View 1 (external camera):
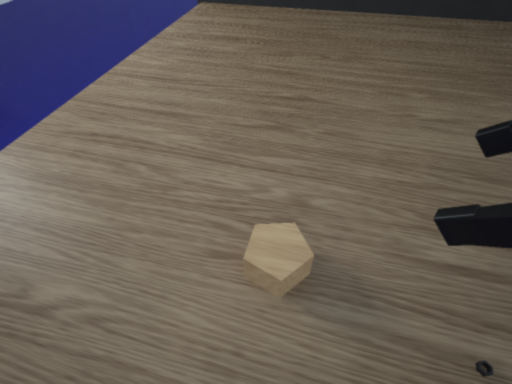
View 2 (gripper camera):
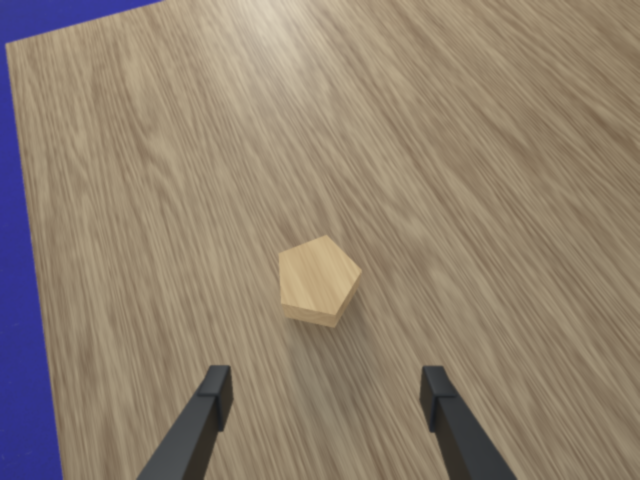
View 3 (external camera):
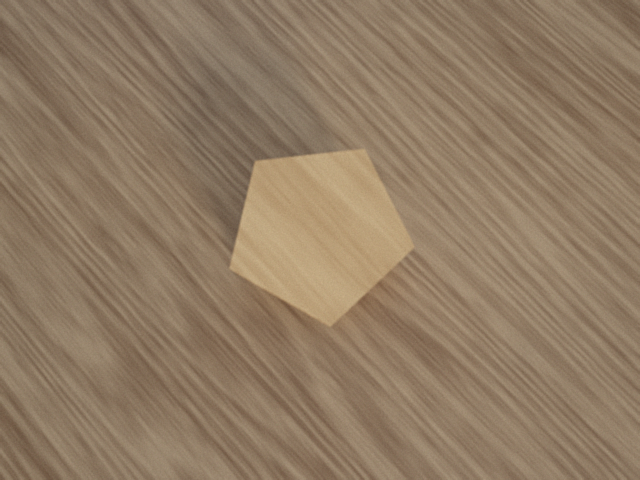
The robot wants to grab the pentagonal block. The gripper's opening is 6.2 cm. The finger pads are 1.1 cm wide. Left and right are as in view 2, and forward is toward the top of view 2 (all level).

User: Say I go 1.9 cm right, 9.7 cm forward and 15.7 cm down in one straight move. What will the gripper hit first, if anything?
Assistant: The pentagonal block
